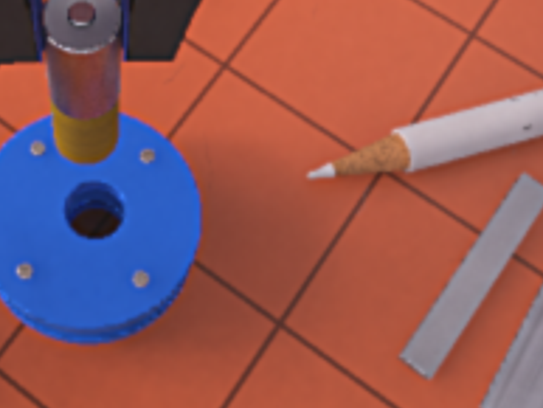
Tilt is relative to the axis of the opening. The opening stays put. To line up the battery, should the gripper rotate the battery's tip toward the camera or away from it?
Rotate the tip 3° away from the camera.

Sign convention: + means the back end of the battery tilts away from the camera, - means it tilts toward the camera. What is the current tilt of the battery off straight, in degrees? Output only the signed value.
+3

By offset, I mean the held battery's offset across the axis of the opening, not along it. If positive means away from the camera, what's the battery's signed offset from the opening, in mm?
+2 mm

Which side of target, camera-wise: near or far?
Far.

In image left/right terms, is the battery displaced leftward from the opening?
Yes
